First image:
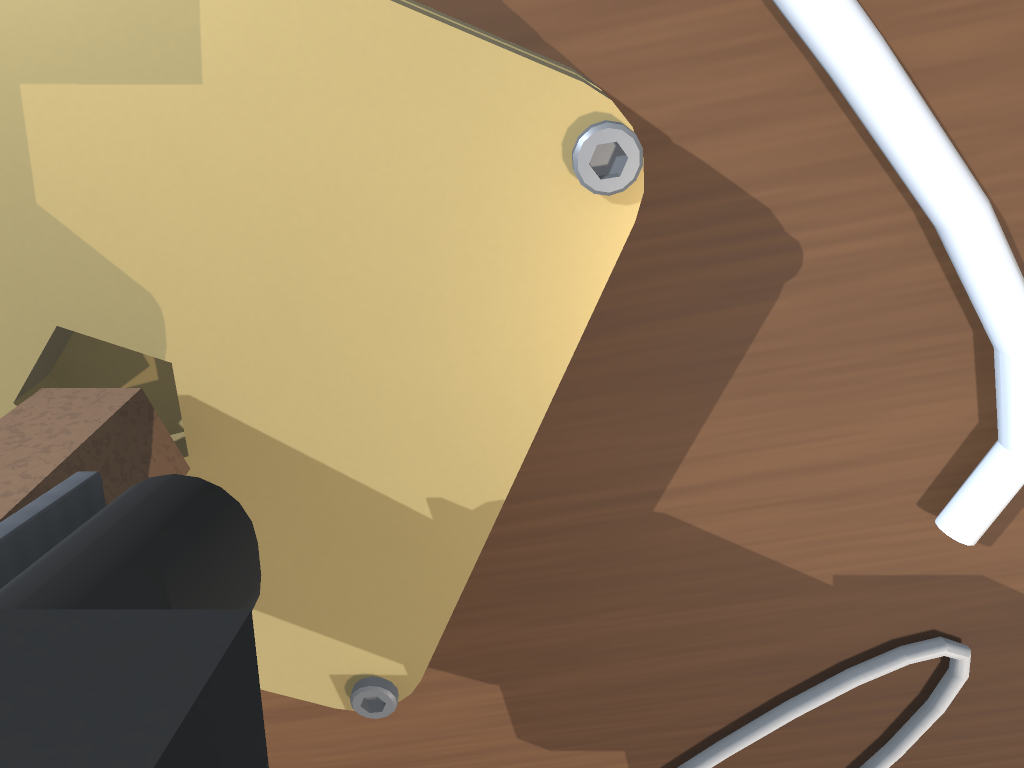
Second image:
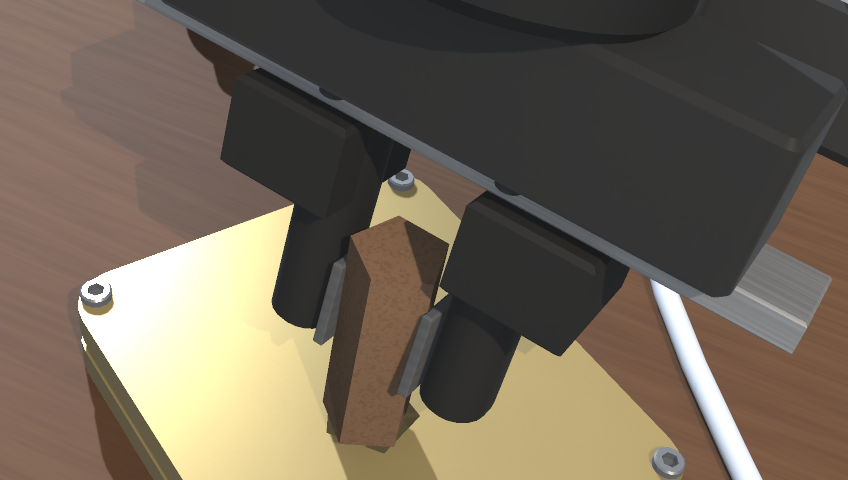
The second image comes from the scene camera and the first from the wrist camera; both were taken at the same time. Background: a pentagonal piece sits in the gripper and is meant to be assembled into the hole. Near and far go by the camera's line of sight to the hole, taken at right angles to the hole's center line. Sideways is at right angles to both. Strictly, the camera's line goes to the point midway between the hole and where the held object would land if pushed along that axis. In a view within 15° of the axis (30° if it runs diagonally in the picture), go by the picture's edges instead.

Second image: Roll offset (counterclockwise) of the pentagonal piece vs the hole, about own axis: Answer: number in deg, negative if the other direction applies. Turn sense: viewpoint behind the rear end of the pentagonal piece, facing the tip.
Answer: 21
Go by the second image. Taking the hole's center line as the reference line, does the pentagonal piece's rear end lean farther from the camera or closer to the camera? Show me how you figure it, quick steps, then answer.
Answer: If it were straight, the pentagonal piece would be seen about 37° from end-on
It's seen about 38° from end-on
Its rear end leans 38 - 37 = 1° farther from the camera, so its tip points closer to the camera
Final answer: farther
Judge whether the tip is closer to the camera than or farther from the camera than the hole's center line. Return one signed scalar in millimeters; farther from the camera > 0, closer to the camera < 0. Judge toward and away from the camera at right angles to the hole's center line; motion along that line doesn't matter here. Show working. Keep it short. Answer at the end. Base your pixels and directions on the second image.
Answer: The second image: tip at (365, 415), hole at (369, 411)
The first image: tip at (108, 447), hole at (105, 407)
Let g be the gap along the axis, d the offset away from the second image's camera, and s the offset to the right in the second image
s ≈ -0.6 mm
In the second image it looks -0.9 mm out along the axis: 0.6 g + 0.8 d = -0.9
In the first image it looks 3.3 mm out along the axis: 0.65 g - 0.19 d - 0.74 s = 3.3
Solving: g = 3.3 mm, d = -3.6 mm
Final answer: -3.6
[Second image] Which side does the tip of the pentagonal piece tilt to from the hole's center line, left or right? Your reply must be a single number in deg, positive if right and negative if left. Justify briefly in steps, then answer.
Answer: Tip at (365, 415)
30 mm back along its center line: (386, 317)
If it were straight, that would be at (383, 320)
The difference has a component of 3.1 px right
At about 5.31 px/mm, that's 3.1 / 5.31 = 0.6 mm
Its rear end leans asin(0.6 / 30) = 1° that way, so its tip points left
Final answer: -1
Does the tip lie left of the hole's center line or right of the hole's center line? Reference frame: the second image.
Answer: left
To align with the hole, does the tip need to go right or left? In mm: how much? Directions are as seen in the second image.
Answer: right, 0.6 mm
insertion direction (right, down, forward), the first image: [0.00, -0.46, 0.89]
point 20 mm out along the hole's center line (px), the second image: (380, 351)
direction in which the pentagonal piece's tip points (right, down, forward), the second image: [-0.17, 0.72, 0.67]
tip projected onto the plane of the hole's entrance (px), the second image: (364, 424)
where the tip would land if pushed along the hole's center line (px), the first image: (121, 432)
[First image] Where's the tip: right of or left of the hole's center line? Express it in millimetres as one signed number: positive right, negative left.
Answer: 3.2
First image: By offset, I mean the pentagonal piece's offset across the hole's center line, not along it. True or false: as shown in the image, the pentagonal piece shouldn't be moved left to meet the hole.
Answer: False
